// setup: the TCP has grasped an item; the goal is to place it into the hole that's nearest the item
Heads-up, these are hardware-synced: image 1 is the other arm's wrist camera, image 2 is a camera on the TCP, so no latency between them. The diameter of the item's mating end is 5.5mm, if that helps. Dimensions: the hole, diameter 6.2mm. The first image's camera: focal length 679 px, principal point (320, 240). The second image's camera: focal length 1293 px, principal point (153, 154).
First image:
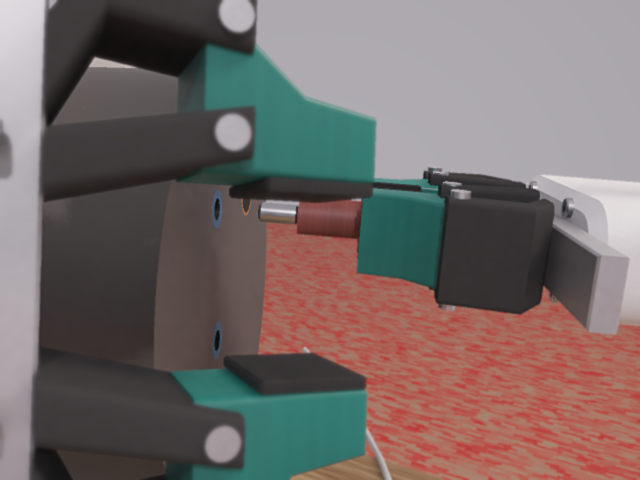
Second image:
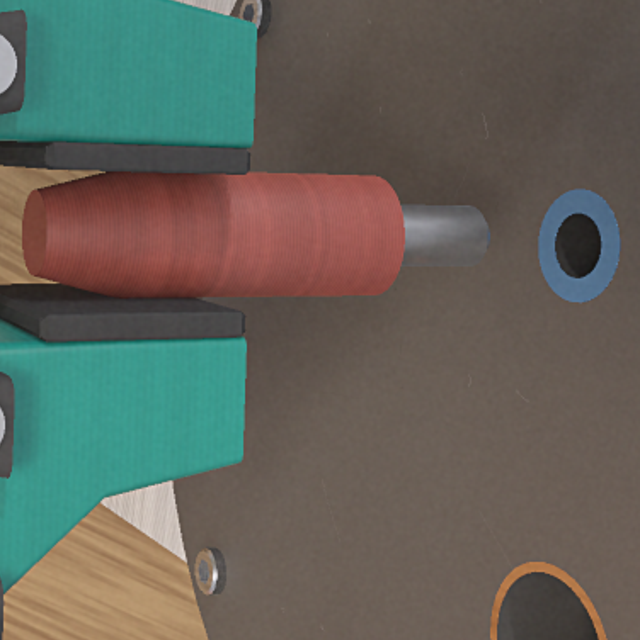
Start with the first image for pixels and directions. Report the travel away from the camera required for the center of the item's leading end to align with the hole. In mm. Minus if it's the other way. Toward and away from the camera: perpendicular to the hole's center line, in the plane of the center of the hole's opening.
0
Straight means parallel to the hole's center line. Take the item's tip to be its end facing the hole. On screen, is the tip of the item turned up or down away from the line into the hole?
up
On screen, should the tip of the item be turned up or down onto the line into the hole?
down
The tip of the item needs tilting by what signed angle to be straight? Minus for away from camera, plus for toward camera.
-3.4°
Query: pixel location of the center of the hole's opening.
(217, 209)
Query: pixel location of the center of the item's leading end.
(259, 211)
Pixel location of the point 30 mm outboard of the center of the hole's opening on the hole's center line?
(325, 214)
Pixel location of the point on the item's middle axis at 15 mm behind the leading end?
(313, 216)
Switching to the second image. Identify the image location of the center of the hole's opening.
(577, 245)
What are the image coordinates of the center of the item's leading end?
(476, 236)
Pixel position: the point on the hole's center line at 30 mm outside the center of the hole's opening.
(304, 226)
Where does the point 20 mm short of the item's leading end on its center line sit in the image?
(280, 234)
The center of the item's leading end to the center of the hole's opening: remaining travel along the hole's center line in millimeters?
12 mm
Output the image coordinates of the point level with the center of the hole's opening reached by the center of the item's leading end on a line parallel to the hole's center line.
(577, 243)
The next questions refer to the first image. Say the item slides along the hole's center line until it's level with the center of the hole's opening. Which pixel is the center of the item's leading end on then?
(216, 209)
